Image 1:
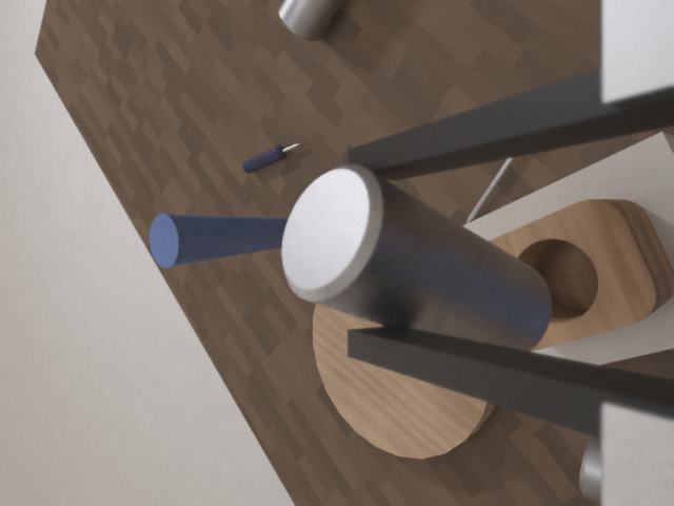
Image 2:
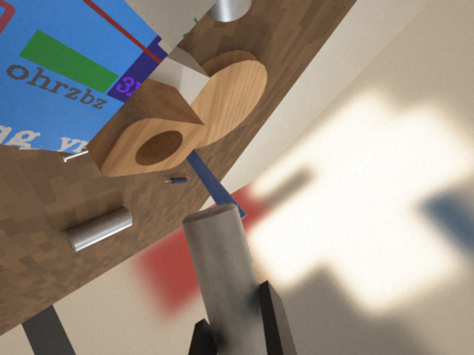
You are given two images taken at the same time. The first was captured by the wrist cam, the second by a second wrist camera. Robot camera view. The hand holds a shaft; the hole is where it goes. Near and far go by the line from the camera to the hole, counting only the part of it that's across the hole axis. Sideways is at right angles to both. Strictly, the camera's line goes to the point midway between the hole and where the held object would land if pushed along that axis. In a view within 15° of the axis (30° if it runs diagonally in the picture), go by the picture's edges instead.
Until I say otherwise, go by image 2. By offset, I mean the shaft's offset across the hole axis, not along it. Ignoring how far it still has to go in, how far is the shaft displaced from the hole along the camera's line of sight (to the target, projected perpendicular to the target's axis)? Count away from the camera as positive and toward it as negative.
-3.6 mm
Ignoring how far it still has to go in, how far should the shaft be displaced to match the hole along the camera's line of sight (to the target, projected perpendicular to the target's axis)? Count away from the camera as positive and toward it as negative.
+3.6 mm
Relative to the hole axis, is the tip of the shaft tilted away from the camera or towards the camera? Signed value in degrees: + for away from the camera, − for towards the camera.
-13.7
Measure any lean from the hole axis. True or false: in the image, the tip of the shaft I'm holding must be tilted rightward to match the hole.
False
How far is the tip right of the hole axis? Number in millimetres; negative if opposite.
2.5
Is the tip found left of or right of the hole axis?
Right
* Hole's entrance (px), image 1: x=552, y=281
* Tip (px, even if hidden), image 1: x=504, y=311
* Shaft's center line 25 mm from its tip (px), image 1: x=457, y=290
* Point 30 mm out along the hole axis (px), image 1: x=520, y=292
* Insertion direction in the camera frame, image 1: [0.66, -0.08, 0.75]
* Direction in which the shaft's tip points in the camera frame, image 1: [0.72, 0.31, 0.63]
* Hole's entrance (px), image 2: x=160, y=149
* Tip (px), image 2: x=208, y=210
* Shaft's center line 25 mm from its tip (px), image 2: x=221, y=254
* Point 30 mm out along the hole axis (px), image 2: x=187, y=187
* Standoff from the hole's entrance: 48.6 mm
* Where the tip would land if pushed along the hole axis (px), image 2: x=162, y=144
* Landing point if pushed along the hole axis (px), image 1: x=560, y=290
